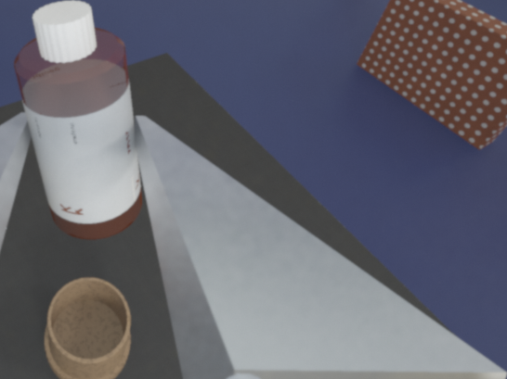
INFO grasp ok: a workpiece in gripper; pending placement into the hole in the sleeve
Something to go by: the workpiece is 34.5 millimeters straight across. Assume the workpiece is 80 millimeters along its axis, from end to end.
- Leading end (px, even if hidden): [97, 206]
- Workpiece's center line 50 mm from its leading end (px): [77, 97]
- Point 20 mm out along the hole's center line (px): [90, 298]
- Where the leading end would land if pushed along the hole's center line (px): [90, 297]
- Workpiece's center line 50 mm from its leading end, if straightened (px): [104, 113]
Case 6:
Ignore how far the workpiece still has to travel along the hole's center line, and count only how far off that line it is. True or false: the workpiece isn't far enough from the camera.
False
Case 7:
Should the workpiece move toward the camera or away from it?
toward
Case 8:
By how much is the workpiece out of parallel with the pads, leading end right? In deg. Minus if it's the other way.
+10
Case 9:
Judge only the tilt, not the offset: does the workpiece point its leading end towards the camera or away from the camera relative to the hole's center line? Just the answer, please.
Towards
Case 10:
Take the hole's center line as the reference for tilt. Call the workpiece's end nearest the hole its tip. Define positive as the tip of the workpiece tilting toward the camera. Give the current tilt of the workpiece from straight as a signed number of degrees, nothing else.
10
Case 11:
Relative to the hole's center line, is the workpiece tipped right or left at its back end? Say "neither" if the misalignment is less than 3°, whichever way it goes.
Left
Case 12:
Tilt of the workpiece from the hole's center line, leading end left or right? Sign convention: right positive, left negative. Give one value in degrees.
+10
